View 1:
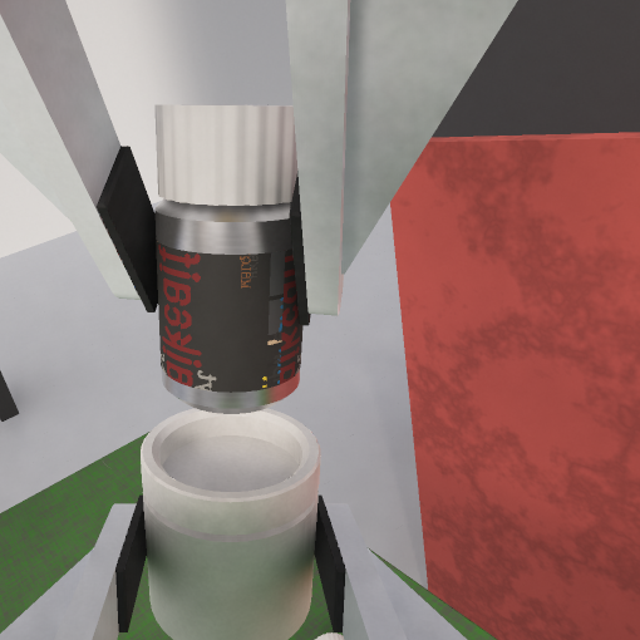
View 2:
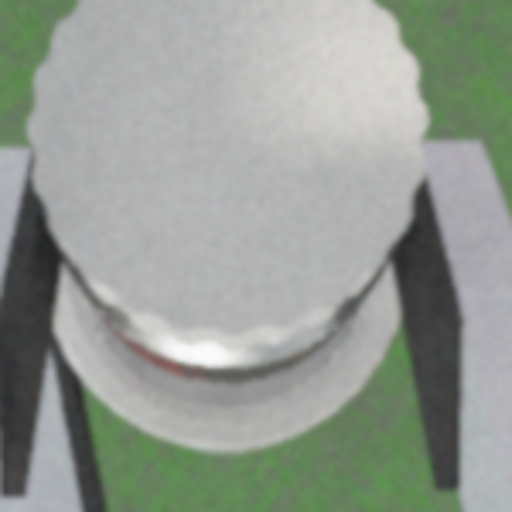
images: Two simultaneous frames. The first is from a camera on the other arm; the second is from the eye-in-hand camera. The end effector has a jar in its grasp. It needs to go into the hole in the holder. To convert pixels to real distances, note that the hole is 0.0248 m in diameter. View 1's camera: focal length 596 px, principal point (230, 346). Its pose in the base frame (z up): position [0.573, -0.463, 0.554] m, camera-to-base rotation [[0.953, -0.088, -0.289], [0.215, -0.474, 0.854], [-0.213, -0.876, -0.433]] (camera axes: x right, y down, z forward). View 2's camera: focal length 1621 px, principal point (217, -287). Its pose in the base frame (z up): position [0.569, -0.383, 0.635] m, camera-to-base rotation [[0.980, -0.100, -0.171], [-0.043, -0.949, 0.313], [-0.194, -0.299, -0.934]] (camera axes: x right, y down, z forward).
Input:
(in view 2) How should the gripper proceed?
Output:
It's lined up and straight, so slide it straight in.
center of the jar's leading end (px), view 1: (230, 387)
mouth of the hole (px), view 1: (230, 444)
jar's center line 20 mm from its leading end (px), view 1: (231, 269)
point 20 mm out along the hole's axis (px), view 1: (230, 336)
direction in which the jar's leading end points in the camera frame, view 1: [-0.01, 0.93, 0.38]
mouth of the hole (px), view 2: (224, 246)
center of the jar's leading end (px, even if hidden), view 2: (224, 229)
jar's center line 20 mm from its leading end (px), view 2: (225, 189)
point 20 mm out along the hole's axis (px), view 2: (223, 212)
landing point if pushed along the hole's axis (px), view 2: (224, 247)
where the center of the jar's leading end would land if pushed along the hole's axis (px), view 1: (230, 444)
